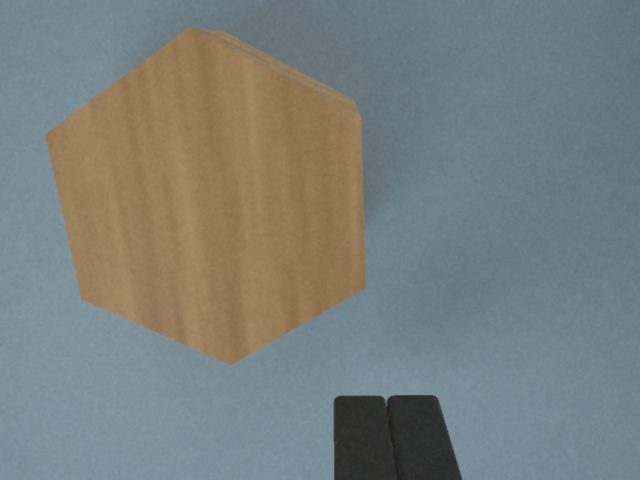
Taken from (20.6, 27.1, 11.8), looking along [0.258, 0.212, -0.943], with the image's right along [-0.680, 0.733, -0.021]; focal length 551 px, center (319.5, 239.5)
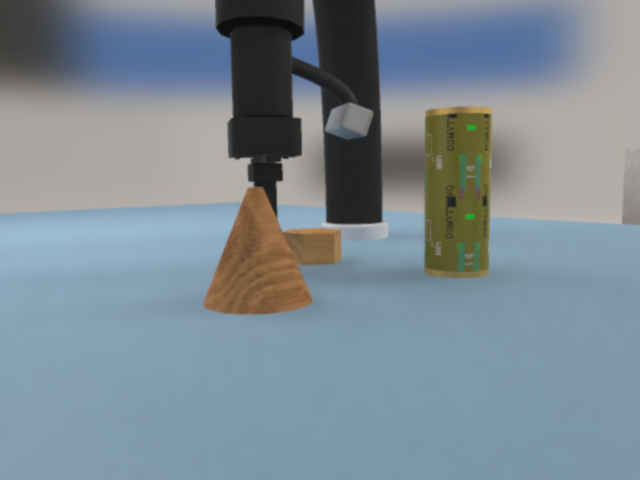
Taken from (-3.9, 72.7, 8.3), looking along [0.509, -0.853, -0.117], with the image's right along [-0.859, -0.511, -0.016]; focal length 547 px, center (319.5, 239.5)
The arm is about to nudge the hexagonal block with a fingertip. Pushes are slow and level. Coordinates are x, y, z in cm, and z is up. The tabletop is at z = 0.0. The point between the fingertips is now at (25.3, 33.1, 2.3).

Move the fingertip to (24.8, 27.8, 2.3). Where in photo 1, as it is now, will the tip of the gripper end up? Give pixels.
(202, 250)

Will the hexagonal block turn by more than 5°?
Yes
